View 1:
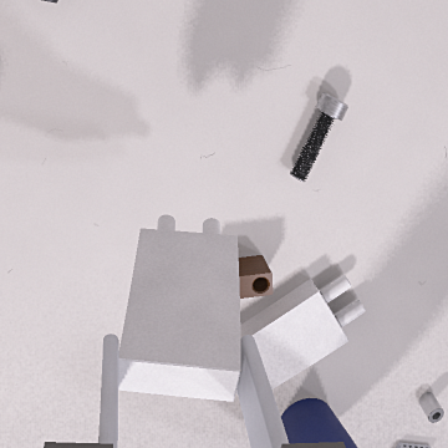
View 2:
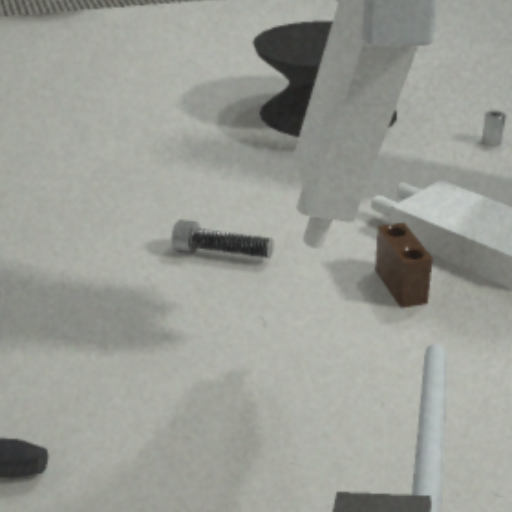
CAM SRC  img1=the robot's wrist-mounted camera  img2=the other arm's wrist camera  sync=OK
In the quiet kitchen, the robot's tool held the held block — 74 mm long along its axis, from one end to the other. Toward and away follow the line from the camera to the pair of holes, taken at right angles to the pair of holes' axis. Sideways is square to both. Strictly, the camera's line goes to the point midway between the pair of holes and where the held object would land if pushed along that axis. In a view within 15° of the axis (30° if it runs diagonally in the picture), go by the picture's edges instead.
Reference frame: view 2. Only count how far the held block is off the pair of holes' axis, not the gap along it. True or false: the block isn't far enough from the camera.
True

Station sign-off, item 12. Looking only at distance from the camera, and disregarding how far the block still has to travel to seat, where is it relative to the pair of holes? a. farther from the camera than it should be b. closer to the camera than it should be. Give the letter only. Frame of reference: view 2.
b

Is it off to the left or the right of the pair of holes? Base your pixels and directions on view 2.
left

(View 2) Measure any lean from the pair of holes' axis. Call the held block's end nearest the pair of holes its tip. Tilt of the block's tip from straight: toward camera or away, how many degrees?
Away, 5°

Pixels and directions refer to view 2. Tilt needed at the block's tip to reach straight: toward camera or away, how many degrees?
Toward, 5°

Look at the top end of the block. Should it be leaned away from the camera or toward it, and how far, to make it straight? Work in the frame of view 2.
Away from the camera, 5 degrees

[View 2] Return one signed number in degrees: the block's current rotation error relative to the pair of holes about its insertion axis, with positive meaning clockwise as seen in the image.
8

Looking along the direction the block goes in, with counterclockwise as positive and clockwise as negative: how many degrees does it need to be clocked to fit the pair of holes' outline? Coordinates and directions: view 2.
8°

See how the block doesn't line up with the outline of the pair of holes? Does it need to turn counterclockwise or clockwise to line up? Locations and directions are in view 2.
counterclockwise

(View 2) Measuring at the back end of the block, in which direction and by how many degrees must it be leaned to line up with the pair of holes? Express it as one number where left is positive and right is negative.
+15°

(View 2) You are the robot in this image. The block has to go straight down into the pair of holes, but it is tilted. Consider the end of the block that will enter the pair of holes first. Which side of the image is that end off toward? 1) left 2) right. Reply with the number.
1
